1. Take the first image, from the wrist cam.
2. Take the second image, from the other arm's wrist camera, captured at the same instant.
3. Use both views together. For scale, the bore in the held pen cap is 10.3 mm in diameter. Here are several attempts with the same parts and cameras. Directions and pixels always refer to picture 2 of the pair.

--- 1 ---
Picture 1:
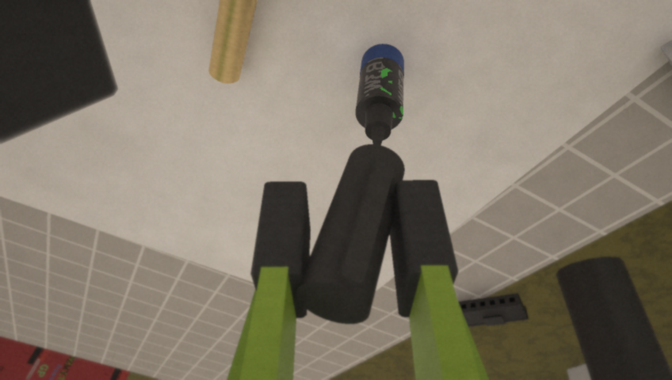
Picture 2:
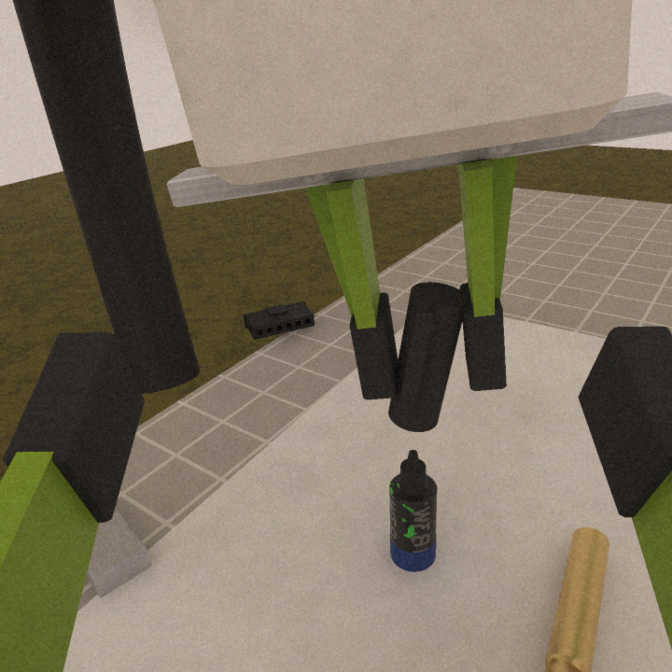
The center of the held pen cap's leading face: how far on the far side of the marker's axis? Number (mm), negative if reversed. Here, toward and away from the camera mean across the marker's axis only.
-13

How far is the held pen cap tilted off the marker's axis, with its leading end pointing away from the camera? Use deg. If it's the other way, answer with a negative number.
0.9
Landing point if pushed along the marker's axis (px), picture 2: (412, 481)

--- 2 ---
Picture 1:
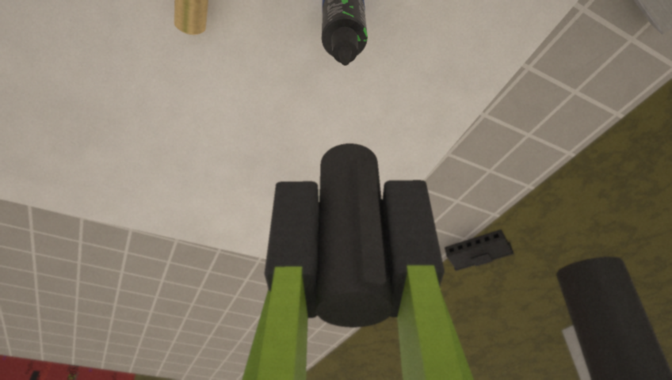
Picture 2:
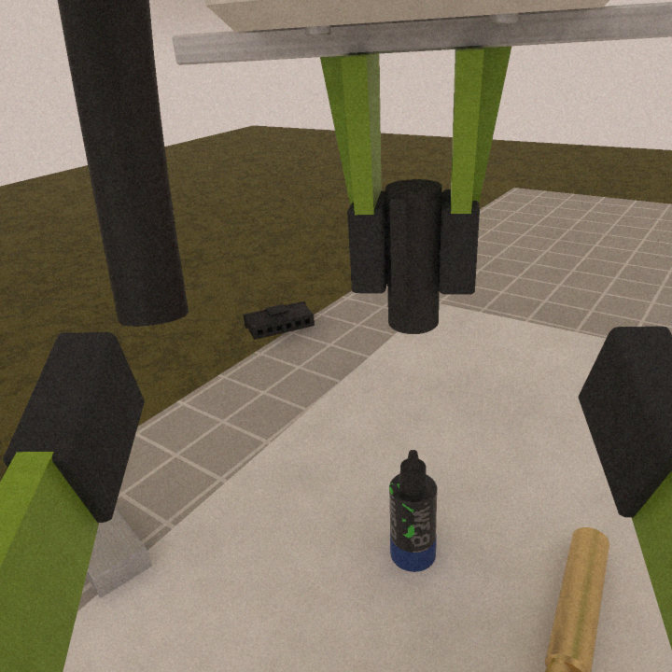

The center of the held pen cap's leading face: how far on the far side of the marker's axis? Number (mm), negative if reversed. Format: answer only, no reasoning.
0

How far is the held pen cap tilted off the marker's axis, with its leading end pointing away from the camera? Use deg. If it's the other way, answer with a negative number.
0.0
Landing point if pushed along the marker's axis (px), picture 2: (413, 452)

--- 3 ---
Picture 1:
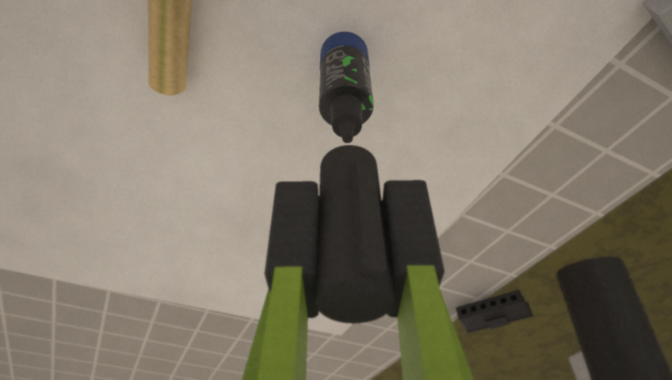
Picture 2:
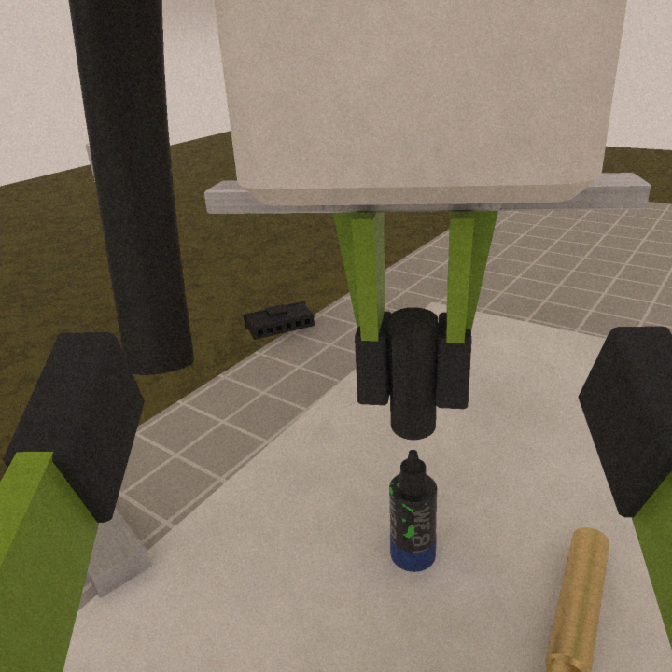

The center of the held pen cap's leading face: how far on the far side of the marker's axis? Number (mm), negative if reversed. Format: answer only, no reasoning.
0

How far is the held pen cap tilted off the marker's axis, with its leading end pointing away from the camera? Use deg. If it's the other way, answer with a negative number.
3.1
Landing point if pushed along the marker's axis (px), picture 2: (413, 451)

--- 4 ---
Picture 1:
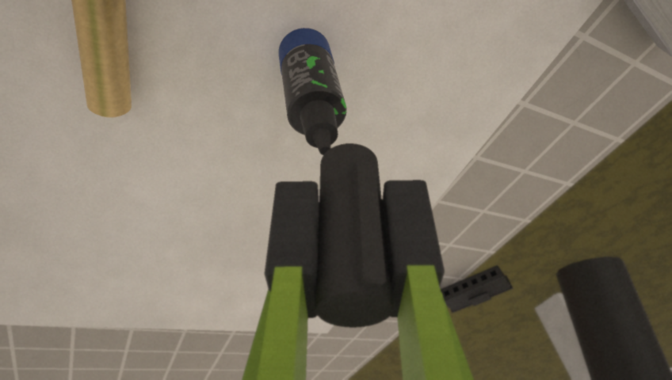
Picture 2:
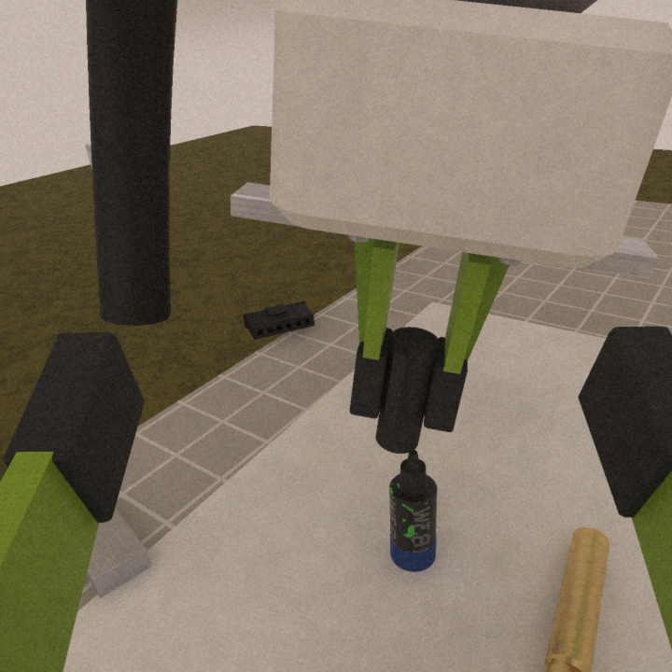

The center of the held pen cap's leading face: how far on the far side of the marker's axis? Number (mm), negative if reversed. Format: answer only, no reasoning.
4

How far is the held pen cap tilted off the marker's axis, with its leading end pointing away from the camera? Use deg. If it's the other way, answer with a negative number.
0.5
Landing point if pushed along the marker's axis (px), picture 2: (396, 444)

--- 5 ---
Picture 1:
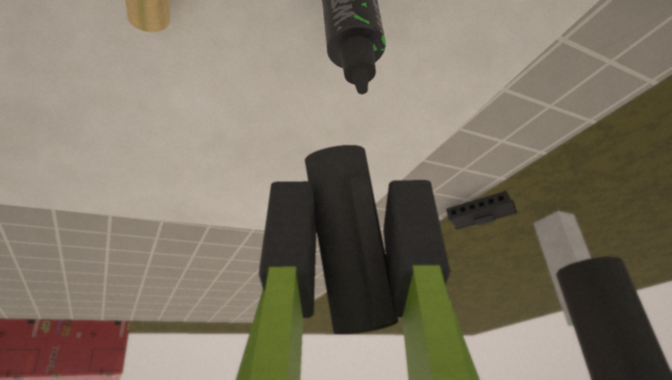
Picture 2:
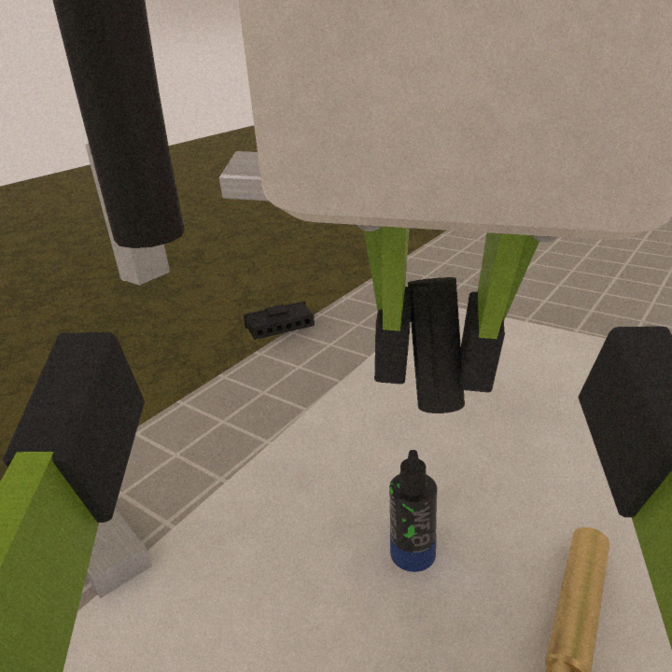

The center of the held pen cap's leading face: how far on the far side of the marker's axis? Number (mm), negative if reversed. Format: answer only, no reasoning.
0

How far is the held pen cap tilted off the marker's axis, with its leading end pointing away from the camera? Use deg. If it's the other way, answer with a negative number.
-18.7
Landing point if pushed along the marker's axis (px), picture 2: (439, 454)

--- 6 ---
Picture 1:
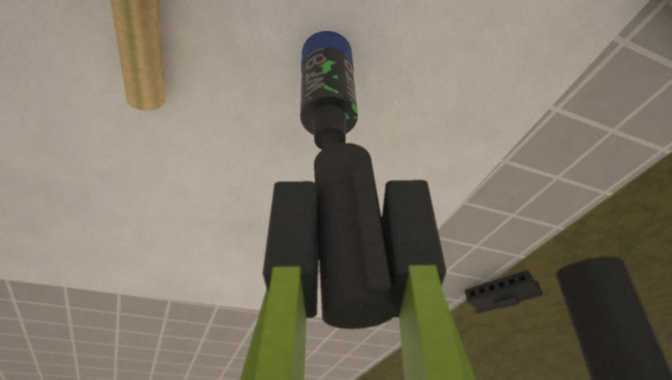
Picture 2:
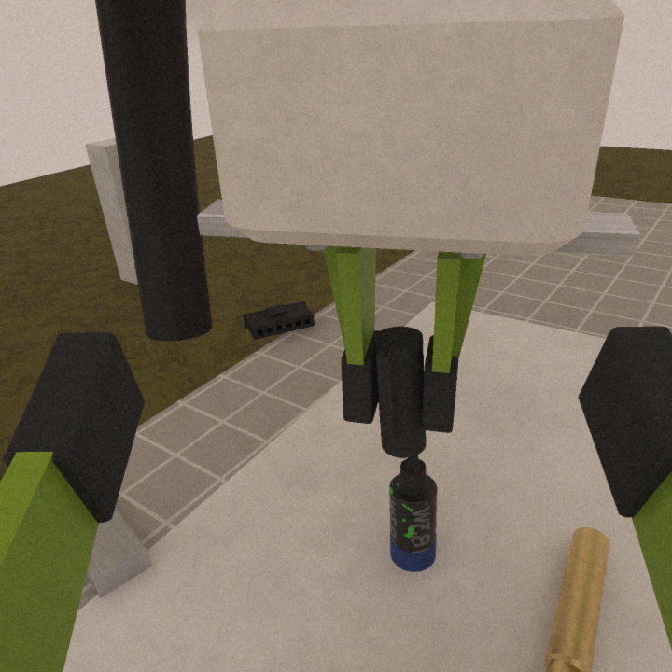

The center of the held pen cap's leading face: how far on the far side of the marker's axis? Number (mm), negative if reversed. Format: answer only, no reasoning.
-1

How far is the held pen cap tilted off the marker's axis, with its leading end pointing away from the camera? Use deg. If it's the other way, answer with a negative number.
-2.2
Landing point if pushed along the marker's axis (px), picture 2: (403, 454)
